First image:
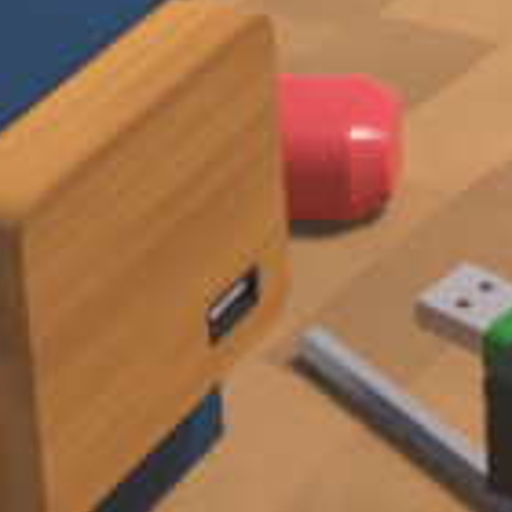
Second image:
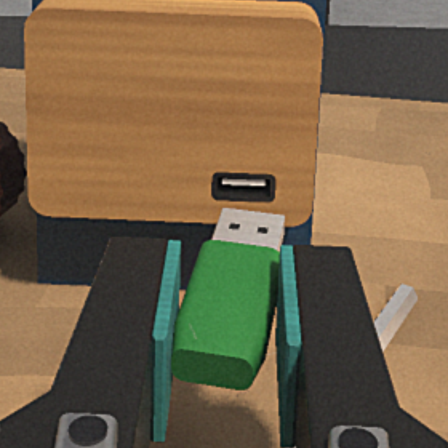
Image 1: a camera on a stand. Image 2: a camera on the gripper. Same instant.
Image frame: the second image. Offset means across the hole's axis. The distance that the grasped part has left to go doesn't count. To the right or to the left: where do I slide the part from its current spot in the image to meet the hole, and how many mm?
To the left, 2.0 mm
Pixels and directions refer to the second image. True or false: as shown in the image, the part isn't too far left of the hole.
True
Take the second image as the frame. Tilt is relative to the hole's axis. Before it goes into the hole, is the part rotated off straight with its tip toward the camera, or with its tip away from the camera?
It's rotated with its tip toward the camera.
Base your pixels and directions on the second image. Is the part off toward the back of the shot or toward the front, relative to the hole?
Toward the front
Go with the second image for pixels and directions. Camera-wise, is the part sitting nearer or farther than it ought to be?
nearer
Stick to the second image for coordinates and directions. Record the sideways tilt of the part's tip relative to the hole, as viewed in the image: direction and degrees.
Right, 10°
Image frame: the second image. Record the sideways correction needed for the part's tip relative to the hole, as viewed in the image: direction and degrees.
Left, 10°
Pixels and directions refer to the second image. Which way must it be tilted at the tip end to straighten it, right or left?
left
